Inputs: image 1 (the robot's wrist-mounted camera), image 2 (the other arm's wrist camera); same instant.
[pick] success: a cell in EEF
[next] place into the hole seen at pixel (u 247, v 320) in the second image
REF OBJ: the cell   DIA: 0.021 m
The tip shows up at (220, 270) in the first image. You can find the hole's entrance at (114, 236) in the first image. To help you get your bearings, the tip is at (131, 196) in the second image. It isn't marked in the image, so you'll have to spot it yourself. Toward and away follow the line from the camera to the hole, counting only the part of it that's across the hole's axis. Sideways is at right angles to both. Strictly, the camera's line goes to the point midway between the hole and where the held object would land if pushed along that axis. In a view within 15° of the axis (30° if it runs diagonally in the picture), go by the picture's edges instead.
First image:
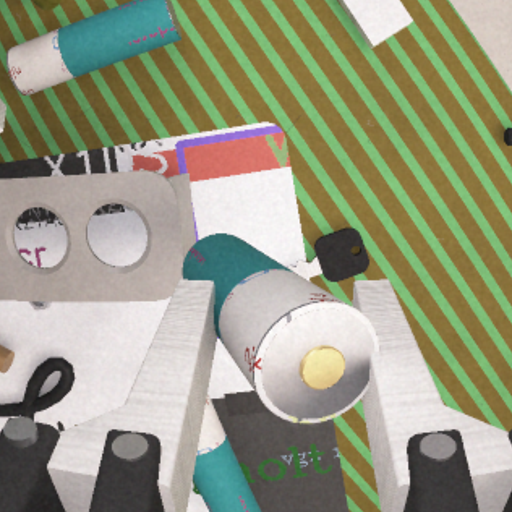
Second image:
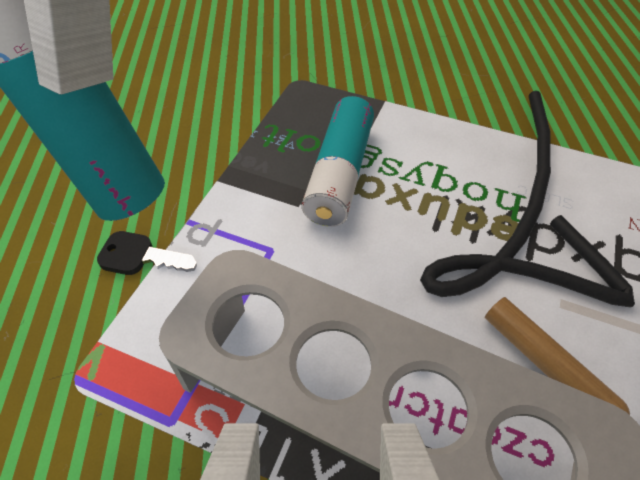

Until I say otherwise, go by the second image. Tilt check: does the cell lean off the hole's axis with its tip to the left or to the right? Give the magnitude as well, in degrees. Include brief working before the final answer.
Tip at (131, 196)
50 mm back along its center line: (14, 24)
If it were straight, that would be at (61, 33)
The difference has a component of 48.3 px to the left
At about 5.04 px/mm, that's 48.3 / 5.04 = 9.6 mm
Its back end leans asin(9.6 / 50) = 11° that way, so its tip points to the right
=> Right, 11 degrees
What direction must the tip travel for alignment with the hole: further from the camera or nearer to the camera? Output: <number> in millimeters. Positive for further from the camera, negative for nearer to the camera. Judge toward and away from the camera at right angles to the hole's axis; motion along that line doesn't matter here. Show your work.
The second image: tip at (131, 196), hole at (247, 320)
The first image: tip at (220, 270), hole at (114, 236)
Let g be the gap along the axis, d the offset away from the second image's camera, and s the offset to the right in the second image
s ≈ -20.5 mm
In the second image it looks 41.9 mm out along the axis: 0.48 g + 0.87 d + 0.12 s = 41.9
In the first image it looks -20.4 mm out along the axis: 0.35 g - 0.4 d + 0.85 s = -20.4
Solving: g = 30.5 mm, d = 34.1 mm
=> -34.1
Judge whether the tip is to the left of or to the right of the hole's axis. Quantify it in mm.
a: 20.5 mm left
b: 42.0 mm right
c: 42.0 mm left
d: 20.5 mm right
a
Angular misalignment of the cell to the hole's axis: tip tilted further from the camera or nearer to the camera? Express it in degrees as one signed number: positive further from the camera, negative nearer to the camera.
-16
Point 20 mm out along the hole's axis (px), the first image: (94, 247)
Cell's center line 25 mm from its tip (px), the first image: (244, 294)
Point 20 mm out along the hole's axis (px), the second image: (240, 285)
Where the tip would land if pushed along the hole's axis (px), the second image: (157, 258)
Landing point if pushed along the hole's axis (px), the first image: (231, 249)
